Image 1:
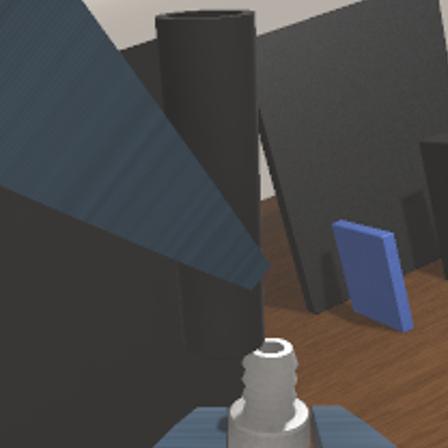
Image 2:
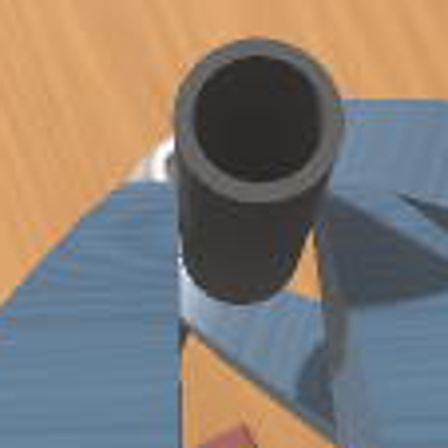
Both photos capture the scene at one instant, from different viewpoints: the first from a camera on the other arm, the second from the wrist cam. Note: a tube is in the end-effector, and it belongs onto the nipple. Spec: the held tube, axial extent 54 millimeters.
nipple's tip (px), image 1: [270, 347]
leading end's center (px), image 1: [223, 340]
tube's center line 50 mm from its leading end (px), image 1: [206, 46]
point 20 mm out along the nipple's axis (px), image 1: [272, 251]
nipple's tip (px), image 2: [185, 167]
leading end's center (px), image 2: [240, 245]
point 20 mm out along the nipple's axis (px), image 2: [183, 117]
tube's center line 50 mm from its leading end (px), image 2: [256, 133]
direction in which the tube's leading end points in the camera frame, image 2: [-0.01, 0.30, 0.95]
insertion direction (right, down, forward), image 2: [0.00, 0.34, 0.94]
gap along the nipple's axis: 0.68 cm
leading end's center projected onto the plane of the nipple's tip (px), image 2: [239, 258]
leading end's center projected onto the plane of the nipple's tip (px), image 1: [224, 373]
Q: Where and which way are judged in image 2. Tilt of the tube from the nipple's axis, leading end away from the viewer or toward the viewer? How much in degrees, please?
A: away, 2°
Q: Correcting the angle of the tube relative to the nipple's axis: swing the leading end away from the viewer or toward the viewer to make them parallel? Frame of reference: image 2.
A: toward
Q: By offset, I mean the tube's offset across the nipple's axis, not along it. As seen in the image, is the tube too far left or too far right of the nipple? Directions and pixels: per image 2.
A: Too far right
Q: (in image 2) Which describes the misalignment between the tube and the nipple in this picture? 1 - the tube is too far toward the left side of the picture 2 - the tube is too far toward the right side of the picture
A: 2
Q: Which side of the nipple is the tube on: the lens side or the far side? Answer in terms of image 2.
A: the lens side
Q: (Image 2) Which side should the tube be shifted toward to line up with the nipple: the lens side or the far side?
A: the far side
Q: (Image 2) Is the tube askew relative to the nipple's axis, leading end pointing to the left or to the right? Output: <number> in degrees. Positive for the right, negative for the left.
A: 0
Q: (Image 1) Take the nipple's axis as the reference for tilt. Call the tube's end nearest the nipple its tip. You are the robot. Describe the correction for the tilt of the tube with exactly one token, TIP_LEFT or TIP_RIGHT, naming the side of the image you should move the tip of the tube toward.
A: TIP_LEFT
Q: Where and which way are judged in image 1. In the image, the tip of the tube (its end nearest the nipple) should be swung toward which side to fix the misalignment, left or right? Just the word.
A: left
